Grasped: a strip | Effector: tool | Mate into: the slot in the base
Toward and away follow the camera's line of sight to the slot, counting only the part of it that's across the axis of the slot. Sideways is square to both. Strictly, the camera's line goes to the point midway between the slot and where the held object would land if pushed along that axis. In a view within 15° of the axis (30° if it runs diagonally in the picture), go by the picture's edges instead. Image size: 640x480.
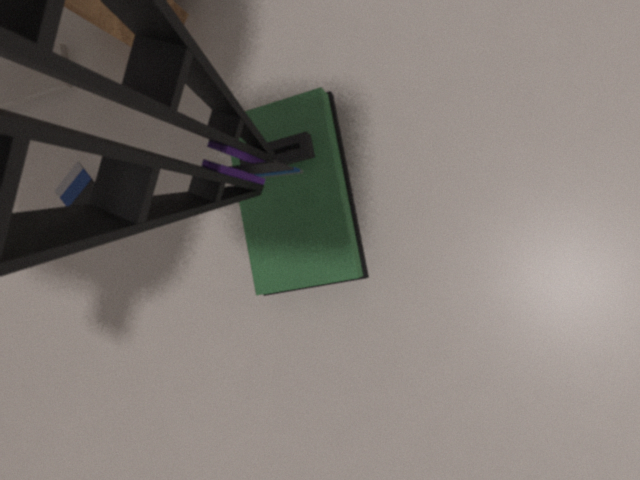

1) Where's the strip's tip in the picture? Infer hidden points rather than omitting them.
(276, 175)

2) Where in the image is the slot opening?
(272, 152)

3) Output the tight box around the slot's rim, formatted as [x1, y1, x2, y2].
[246, 142, 299, 162]

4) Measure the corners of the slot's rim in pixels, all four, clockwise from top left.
(246, 157), (298, 142), (299, 147), (247, 162)

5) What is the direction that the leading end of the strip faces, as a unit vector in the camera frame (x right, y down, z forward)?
[0.22, -0.07, 0.97]

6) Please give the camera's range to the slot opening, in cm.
12.9 cm

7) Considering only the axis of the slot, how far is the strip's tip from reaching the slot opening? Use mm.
2 mm

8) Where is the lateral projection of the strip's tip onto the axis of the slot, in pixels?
(269, 151)

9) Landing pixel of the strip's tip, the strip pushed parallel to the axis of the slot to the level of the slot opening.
(279, 176)

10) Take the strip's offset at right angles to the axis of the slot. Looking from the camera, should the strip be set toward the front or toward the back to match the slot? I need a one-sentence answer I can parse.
It should be set toward the back.

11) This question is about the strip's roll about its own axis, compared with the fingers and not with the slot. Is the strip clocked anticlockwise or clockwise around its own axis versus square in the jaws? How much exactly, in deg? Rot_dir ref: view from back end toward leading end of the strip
anticlockwise, 24°

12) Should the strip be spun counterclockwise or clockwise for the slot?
Counterclockwise

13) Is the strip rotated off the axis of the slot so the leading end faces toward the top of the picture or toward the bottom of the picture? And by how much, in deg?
up, 1°

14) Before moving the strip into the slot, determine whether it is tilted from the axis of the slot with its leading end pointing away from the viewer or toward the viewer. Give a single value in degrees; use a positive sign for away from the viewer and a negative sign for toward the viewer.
+5

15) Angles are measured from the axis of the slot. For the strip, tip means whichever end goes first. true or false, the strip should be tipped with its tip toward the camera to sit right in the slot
true

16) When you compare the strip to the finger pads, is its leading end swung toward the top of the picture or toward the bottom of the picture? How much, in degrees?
up, 2°
